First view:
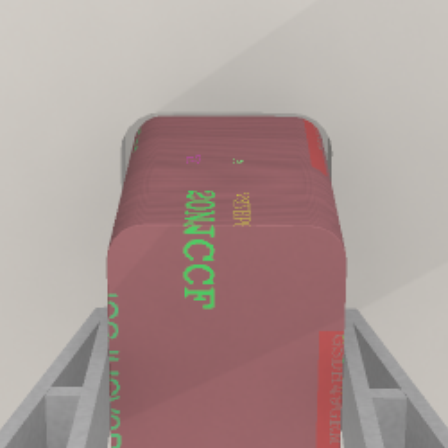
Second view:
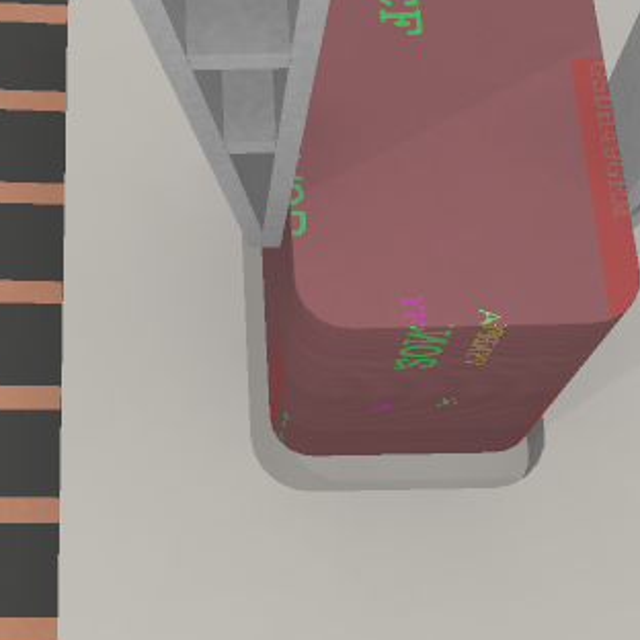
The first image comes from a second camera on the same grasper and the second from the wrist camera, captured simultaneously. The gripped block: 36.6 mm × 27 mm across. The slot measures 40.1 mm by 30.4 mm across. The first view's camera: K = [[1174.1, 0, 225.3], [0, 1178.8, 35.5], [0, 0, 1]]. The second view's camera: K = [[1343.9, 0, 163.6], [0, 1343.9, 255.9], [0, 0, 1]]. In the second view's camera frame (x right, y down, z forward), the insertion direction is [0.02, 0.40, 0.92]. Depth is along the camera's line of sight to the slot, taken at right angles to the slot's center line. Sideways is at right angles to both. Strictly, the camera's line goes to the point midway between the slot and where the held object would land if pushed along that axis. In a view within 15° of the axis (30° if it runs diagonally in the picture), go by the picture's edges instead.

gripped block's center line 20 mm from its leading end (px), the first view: x=226, y=300
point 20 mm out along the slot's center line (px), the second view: x=414, y=229
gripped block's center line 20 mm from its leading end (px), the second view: x=417, y=208
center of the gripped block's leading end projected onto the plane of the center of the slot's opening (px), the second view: x=387, y=292
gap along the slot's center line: 1.1 mm
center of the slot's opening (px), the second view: x=386, y=307
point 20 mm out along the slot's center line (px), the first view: x=225, y=307
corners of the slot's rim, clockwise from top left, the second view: x=238, y=146, x=505, y=140, x=552, y=486, x=252, y=492

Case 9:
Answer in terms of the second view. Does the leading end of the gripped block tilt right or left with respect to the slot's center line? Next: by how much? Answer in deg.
right, 0.1 deg
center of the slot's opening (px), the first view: x=225, y=242

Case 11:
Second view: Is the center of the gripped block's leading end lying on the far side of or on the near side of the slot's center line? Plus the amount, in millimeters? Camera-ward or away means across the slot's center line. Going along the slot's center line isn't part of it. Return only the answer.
far side, 1.6 mm

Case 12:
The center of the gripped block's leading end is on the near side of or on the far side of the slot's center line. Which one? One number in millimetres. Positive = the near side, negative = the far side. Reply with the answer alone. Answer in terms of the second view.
-1.6
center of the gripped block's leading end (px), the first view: x=227, y=235
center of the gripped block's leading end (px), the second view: x=389, y=288
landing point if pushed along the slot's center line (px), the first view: x=227, y=231
